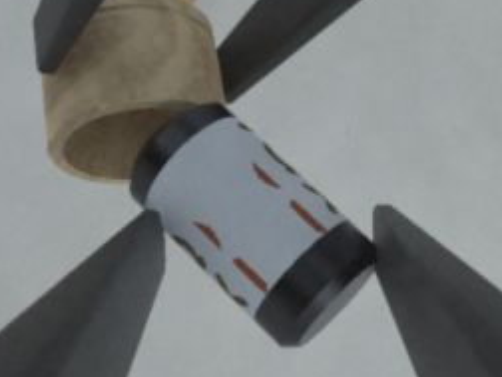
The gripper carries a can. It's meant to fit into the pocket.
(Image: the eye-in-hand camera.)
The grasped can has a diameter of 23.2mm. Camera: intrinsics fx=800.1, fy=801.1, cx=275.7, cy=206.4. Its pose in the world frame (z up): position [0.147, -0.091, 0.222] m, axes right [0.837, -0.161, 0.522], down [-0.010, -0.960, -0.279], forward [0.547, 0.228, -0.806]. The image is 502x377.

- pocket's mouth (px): (141, 146)
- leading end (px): (172, 146)
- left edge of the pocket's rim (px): (63, 156)
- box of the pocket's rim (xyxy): [62, 108, 216, 179]
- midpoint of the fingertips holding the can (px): (268, 237)
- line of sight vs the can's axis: 67 deg
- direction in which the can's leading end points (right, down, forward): [-0.70, -0.66, 0.25]
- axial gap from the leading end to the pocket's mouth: 5.6 mm
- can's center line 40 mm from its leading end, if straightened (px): (204, 367)
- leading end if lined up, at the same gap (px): (144, 173)
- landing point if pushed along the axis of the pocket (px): (168, 118)
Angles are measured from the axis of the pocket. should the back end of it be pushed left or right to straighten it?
left
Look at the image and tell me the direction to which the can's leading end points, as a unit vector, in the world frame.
[-0.45, 0.81, -0.39]
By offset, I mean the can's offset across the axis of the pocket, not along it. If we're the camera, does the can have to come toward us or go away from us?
away from us
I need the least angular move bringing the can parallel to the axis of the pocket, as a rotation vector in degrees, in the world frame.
[17, -5, -30]
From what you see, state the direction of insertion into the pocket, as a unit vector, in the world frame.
[0.06, 0.99, -0.13]
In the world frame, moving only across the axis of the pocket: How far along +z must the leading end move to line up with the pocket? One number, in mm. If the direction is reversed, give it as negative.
-11.3
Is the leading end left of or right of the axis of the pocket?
right
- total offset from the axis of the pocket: 11.4 mm
